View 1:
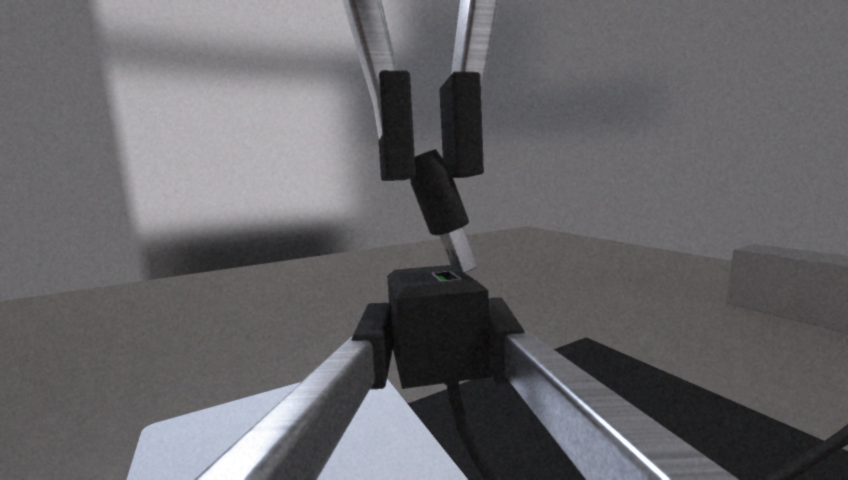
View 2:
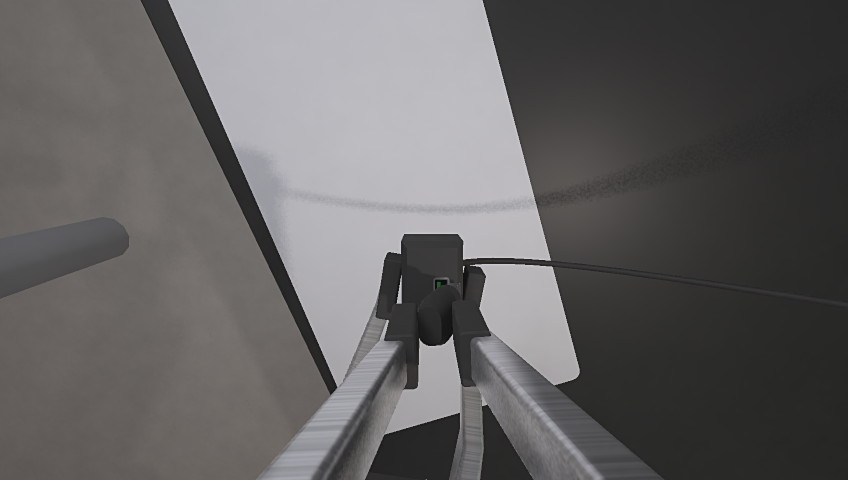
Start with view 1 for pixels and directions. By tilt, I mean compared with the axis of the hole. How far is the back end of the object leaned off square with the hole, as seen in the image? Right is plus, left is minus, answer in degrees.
-17.9°

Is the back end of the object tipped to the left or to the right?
left

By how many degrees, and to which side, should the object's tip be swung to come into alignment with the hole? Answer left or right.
17.9 degrees, left

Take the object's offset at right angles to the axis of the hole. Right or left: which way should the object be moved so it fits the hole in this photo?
left

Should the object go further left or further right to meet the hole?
left

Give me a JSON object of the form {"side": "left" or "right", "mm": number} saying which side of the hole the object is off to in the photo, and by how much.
{"side": "right", "mm": 5}

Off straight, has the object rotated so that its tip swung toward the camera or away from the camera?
Away from the camera
